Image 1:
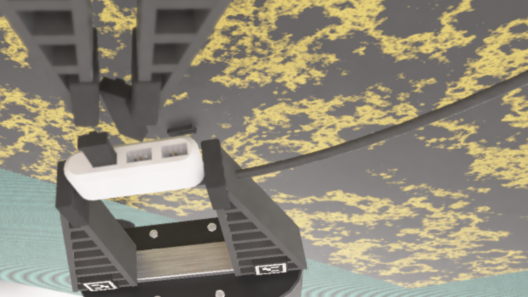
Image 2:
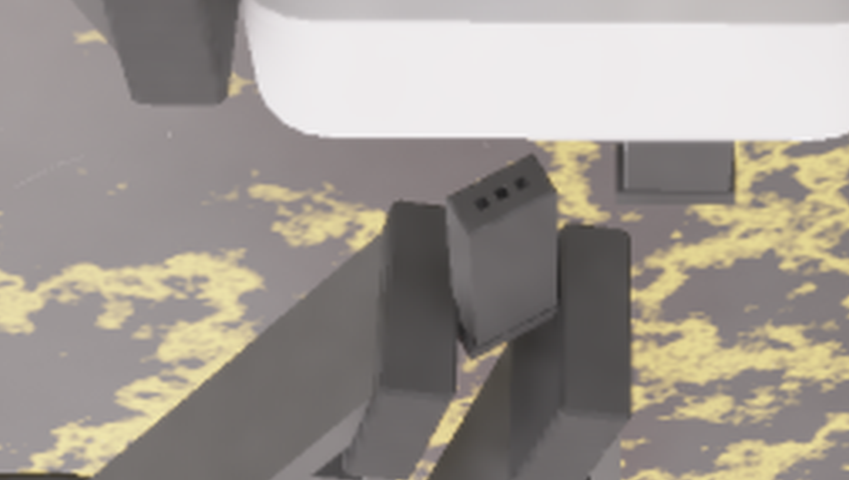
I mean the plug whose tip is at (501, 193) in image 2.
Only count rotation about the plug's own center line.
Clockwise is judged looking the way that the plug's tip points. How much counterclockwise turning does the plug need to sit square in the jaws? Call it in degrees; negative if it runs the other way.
+31
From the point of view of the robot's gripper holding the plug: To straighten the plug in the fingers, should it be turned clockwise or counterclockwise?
Counterclockwise
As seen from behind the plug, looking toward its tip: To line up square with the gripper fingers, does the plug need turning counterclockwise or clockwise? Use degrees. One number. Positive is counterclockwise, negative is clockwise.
+31
